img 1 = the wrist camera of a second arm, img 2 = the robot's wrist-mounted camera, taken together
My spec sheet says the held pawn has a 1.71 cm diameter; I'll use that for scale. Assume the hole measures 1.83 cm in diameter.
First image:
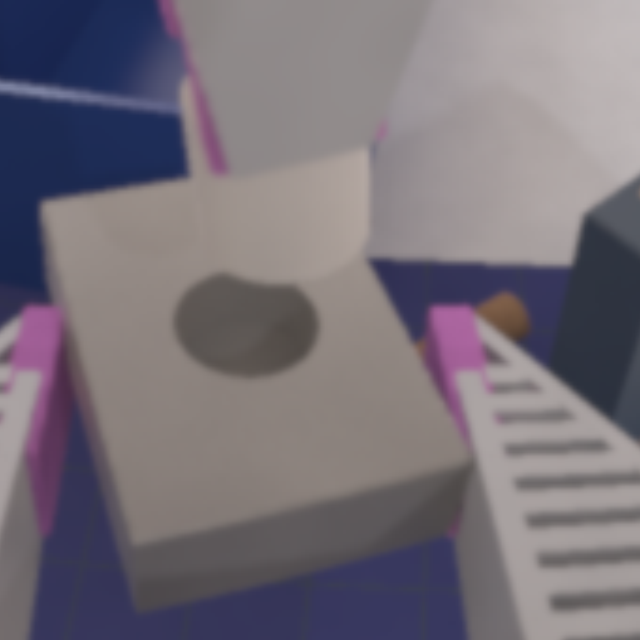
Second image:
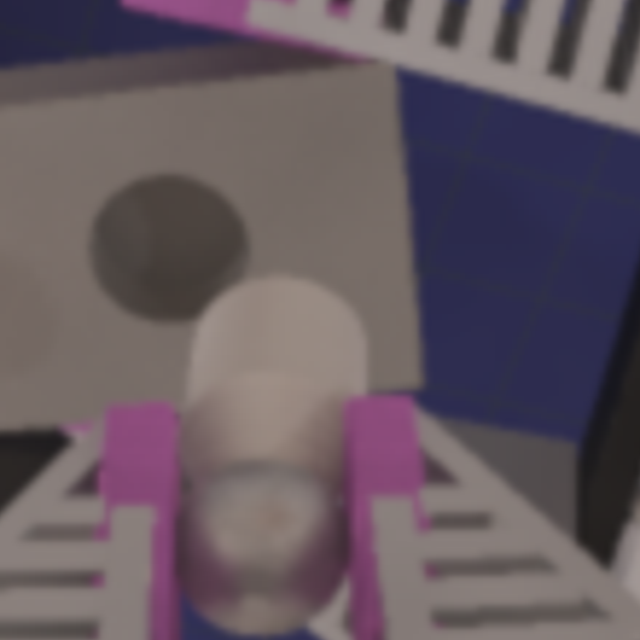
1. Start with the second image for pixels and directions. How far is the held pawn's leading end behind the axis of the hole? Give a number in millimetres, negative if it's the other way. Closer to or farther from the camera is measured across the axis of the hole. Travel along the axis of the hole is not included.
-1
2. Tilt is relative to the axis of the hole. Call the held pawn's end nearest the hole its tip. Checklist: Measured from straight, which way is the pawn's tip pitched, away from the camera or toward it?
The tip is pitched 7° toward the camera.
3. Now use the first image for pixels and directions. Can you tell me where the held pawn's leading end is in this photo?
(285, 230)
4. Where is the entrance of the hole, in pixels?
(246, 321)
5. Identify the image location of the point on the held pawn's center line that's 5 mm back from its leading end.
(281, 190)
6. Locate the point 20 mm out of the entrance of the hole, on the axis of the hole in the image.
(255, 199)
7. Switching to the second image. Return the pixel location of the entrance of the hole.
(168, 250)
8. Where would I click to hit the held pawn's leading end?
(281, 348)
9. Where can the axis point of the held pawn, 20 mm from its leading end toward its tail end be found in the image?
(269, 468)
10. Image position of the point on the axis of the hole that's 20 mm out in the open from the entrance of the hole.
(160, 323)
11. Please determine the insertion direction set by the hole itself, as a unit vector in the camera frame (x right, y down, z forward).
[0.01, -0.34, 0.94]
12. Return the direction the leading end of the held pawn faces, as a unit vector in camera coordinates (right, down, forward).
[0.08, -0.45, 0.89]
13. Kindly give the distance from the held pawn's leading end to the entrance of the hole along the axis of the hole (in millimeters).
27
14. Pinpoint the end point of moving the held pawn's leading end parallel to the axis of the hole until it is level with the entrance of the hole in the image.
(276, 248)
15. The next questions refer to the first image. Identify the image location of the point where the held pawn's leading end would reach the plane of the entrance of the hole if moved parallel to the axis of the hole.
(268, 397)
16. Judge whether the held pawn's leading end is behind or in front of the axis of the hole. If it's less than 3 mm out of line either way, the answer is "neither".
In front
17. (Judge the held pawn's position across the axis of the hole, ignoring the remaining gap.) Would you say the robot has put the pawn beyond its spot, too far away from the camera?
No
